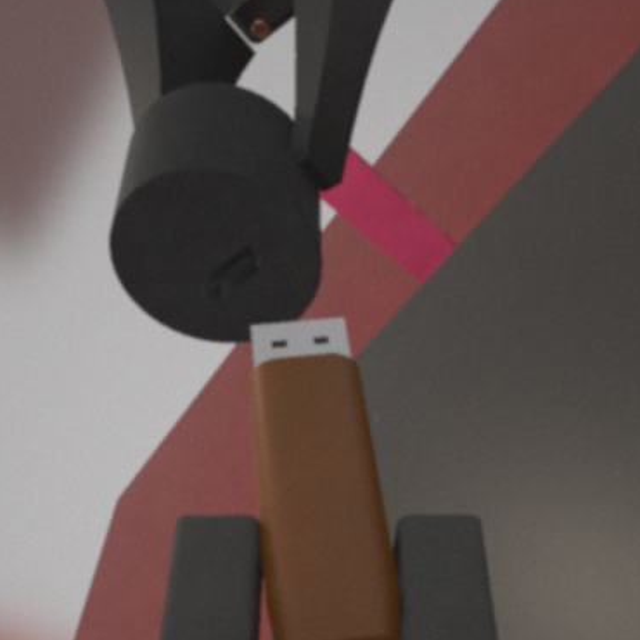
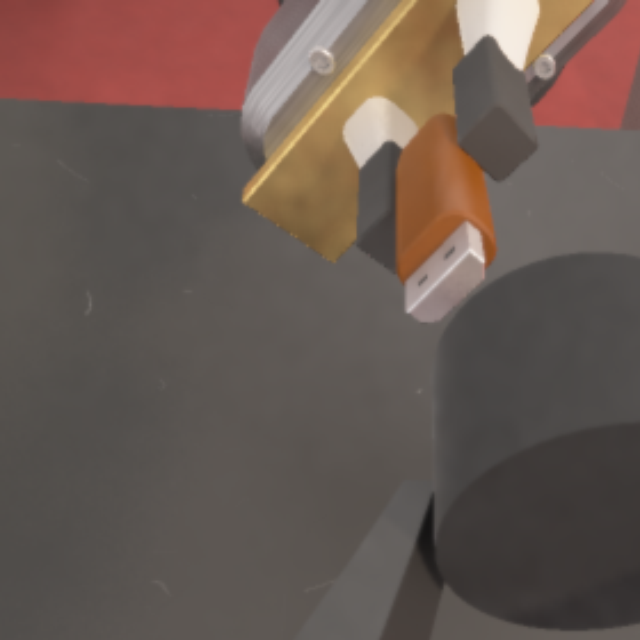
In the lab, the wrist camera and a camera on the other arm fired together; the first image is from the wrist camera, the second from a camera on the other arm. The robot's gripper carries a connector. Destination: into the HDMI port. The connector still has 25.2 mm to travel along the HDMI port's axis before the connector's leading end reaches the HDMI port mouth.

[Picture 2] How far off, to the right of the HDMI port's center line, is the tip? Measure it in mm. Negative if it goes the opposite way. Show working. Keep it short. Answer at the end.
Tip at (449, 291), HDMI port at (588, 401)
Gap along the axis ≈ 25.2 mm
Pushed straight in, it lands at (455, 415)
Its miss has a component of 133.4 px to the left
Scale that way ≈ 7.84 px/mm
Offset = 133.4 / 7.84 = 17.0 mm
Final answer: -17.0
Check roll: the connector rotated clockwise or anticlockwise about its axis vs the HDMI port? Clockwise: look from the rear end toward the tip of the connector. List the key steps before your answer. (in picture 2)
Across its tip, its midline runs from (437, 281) to (462, 301)
Matched to the HDMI port, that would run from (446, 277) to (453, 305)
So it's rolled about 38° clockwise
Final answer: clockwise
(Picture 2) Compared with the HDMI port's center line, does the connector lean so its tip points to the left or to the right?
right
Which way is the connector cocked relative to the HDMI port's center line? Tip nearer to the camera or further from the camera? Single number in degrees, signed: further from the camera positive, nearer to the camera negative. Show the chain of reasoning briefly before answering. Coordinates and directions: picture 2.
Tip at (449, 291)
30 mm back along its center line: (441, 200)
If it were straight, that would be at (444, 181)
The difference has a component of 18.3 px further from the camera
At about 5.81 px/mm, that's 18.3 / 5.81 = 3.1 mm
Its rear end leans asin(3.1 / 30) = 6° that way, so its tip points nearer to the camera
Final answer: -6
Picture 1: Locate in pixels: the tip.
(298, 330)
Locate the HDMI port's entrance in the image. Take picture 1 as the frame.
(228, 276)
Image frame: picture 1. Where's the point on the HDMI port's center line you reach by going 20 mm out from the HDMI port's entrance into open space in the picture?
(222, 356)
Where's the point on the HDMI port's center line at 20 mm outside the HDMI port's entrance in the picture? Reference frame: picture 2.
(569, 304)
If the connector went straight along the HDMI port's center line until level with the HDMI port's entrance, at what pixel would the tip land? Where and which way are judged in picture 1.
(297, 224)
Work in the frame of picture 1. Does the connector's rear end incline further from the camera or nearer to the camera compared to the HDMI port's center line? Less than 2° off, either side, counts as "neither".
further
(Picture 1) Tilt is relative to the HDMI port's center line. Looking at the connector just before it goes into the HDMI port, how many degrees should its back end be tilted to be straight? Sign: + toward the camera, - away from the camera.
+3°
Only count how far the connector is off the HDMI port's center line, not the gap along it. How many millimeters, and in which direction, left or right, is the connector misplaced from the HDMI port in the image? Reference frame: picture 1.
11.9 mm, right
